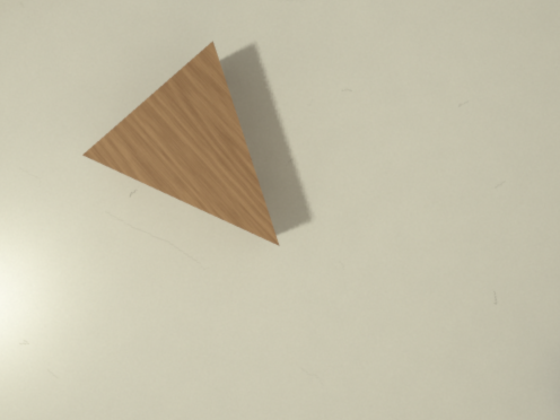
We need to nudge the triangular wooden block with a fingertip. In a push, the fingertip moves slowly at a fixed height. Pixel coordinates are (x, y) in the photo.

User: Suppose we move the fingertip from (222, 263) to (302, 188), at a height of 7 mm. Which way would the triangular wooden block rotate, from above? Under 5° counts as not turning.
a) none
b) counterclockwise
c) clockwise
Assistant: b
